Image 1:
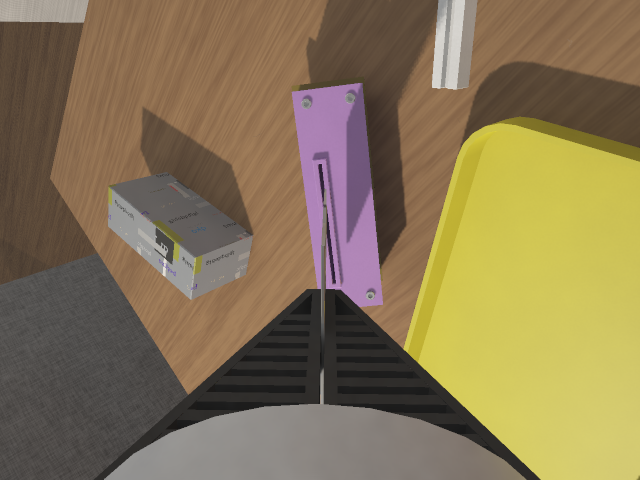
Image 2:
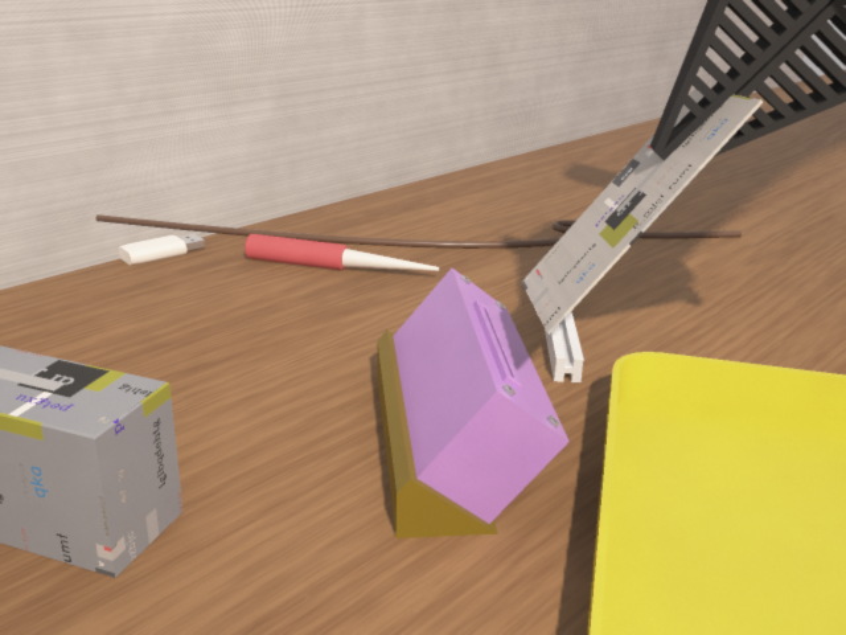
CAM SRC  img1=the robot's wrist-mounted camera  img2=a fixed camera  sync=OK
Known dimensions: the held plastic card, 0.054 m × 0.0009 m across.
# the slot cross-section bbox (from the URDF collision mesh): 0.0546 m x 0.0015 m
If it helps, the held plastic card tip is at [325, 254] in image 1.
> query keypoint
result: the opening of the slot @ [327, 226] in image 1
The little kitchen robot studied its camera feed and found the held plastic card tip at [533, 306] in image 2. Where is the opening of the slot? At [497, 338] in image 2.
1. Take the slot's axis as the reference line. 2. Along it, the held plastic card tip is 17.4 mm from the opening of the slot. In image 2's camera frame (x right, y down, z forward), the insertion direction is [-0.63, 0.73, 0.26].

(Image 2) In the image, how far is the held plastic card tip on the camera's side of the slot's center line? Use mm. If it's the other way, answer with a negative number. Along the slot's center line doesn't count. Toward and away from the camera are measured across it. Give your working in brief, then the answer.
Image 2: tip at [533, 306], slot at [497, 338]
Image 1: tip at [325, 254], slot at [327, 226]
Let g be the gap along the axis, d the offset away from image 2's camera, and s the offset to the right in image 2
s ≈ 1.7 mm
In image 2 it looks 15.4 mm out along the axis: 0.97 g + 0.22 d = 15.4
In image 1 it looks 11.5 mm out along the axis: 0.26 g - 0.93 d + 0.24 s = 11.5
Solving: g = 17.5 mm, d = -7.0 mm
=> 7.0
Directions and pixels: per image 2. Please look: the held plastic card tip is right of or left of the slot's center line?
Right
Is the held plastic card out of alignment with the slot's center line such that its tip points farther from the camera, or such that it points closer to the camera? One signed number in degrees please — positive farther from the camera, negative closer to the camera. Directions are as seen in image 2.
-2
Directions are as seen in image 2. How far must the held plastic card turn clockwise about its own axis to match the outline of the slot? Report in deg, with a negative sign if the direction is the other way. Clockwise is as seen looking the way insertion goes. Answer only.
-7
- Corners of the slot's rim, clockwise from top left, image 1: [318, 166], [321, 165], [335, 282], [332, 282]
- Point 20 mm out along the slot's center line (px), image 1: [326, 239]
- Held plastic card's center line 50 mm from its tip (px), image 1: [324, 298]
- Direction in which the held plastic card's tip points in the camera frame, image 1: [0.02, -0.25, 0.97]
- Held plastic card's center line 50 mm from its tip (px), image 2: [642, 186]
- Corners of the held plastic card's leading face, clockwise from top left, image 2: [521, 283], [523, 284], [548, 333], [545, 331]
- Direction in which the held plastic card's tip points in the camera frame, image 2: [-0.64, 0.74, 0.22]
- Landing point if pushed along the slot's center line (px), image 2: [498, 345]
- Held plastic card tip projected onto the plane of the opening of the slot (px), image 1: [326, 241]
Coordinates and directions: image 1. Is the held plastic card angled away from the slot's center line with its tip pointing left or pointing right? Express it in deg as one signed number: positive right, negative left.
-1
